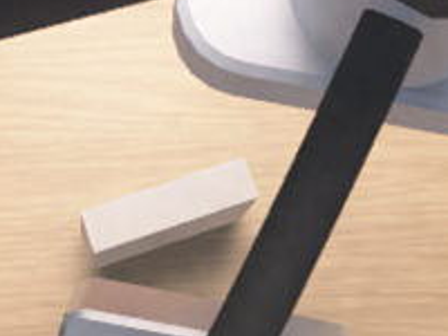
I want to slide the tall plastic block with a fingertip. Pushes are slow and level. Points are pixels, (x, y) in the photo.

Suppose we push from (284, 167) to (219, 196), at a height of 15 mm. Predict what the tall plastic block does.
It slides along with almost no turn.
